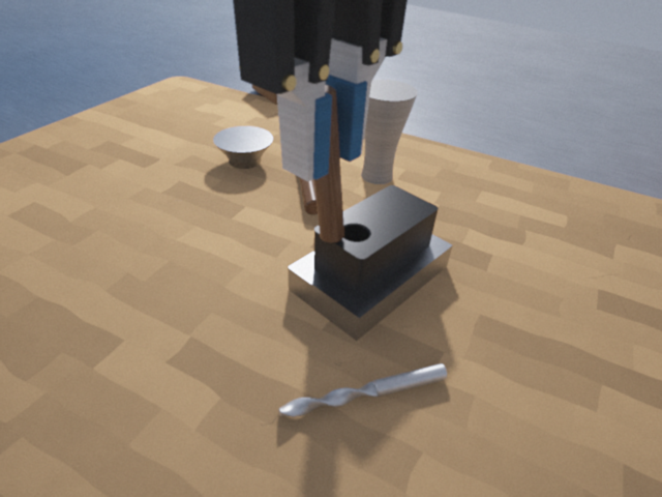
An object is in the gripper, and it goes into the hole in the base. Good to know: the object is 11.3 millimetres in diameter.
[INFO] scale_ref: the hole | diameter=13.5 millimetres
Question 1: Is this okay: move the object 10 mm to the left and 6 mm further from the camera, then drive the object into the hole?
Not yet. That move goes the wrong way. Tilt the object's top 6 deg to the right, pivoting on its tip. Move the object 10 mm to the right and 6 mm further from the camera. Then guide it straight in.
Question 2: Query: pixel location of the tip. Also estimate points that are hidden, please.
(332, 236)
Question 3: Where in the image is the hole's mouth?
(355, 232)
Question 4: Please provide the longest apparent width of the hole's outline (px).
29 px
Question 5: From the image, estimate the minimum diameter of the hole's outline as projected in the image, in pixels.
17 px
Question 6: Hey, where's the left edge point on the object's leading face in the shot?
(322, 236)
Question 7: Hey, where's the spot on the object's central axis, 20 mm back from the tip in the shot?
(329, 199)
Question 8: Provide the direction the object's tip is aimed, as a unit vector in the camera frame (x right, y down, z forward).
[0.07, 0.78, 0.63]
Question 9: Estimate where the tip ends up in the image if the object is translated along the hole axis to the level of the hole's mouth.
(332, 237)
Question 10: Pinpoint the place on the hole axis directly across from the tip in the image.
(355, 231)
